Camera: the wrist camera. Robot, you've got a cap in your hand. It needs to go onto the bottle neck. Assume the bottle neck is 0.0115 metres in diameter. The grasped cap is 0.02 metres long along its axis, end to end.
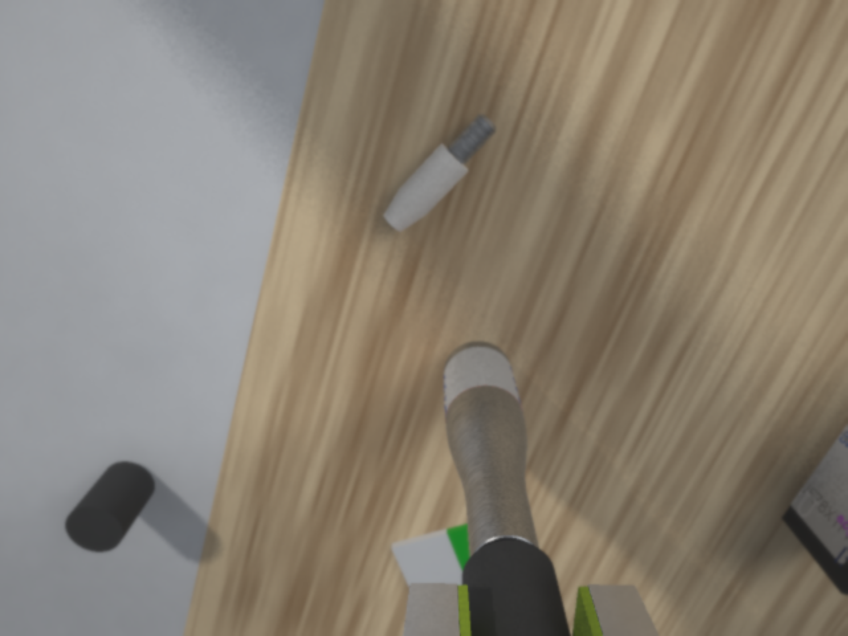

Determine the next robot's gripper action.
It's lined up and straight, so guide it straight on.
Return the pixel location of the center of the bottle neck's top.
[506, 564]
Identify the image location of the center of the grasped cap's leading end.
[508, 576]
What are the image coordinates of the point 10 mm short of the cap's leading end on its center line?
[516, 629]
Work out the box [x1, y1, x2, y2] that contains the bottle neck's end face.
[470, 536, 542, 591]
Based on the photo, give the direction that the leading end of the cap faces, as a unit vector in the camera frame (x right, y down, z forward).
[0.00, -0.37, 0.93]
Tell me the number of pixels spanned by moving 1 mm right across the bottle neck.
6.3
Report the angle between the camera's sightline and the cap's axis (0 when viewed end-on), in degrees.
45
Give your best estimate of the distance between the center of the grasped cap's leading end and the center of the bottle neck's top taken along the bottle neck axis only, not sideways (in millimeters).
2
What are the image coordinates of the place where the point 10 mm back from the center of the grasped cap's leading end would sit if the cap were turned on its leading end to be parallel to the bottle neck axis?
[516, 629]
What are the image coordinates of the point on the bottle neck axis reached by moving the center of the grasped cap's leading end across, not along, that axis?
[508, 576]
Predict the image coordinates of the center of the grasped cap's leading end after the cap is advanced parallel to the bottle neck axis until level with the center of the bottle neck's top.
[506, 564]
